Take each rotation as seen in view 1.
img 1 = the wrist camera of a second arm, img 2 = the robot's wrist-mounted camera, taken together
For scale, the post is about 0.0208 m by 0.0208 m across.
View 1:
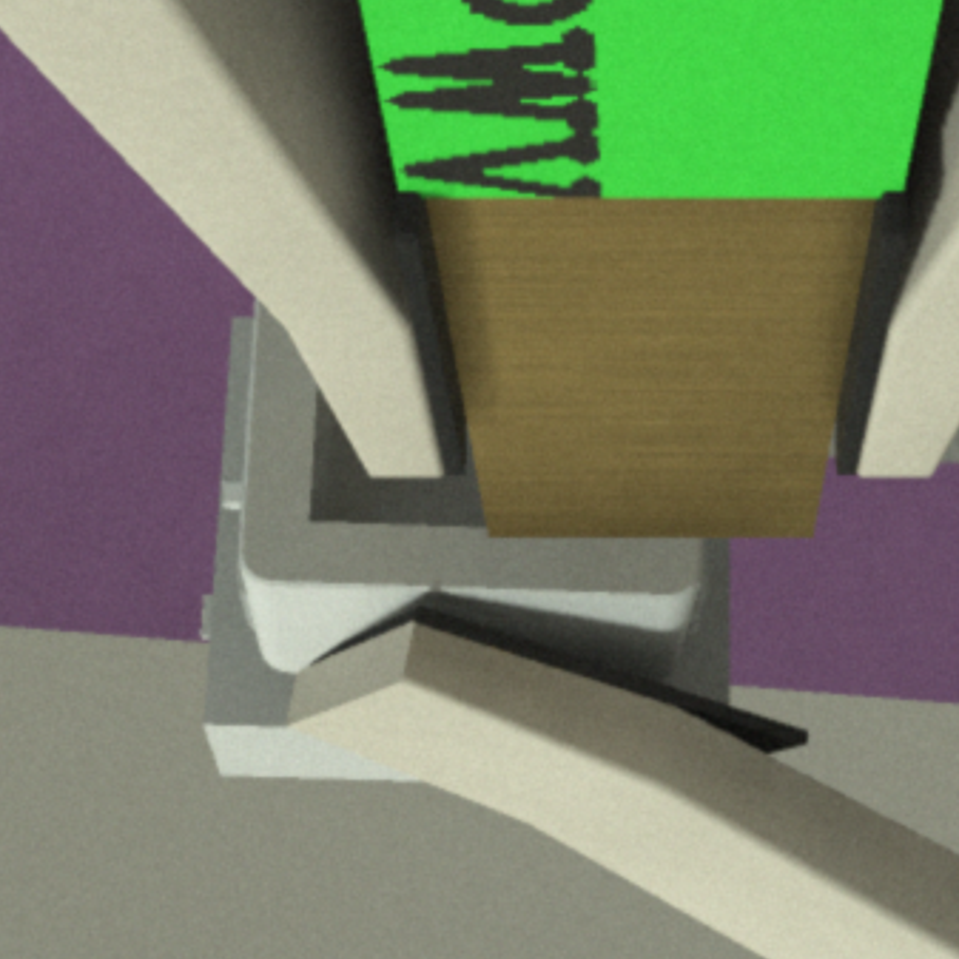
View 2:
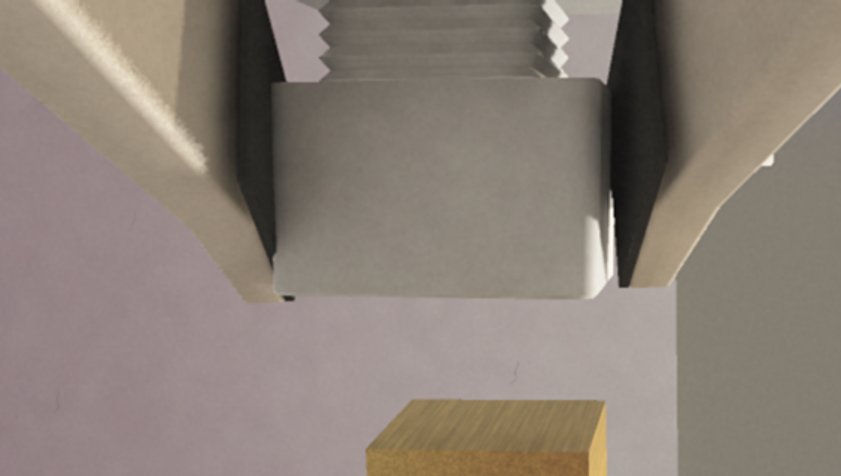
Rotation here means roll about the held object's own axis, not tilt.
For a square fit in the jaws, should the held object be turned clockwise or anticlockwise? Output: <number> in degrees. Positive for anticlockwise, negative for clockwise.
-9.6
